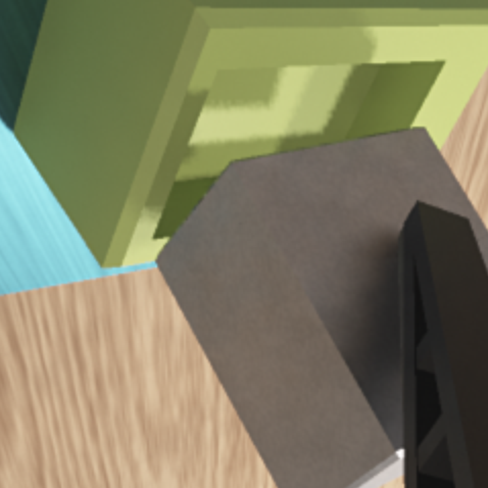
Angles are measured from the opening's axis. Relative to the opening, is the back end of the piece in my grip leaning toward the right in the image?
No
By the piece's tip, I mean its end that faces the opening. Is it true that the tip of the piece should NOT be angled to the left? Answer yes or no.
no
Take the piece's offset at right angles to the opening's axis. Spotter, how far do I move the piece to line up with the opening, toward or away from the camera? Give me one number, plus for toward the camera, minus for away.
-5.7 mm
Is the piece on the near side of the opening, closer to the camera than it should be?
Yes
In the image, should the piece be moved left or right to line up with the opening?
Right
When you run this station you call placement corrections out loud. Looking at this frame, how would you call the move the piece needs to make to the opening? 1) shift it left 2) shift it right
2
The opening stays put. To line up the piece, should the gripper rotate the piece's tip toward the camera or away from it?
Rotate the tip 12.9° away from the camera.
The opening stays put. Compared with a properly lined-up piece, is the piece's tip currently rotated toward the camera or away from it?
The tip is rotated 12.9° toward the camera.
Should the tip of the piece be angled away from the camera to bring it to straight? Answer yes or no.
yes
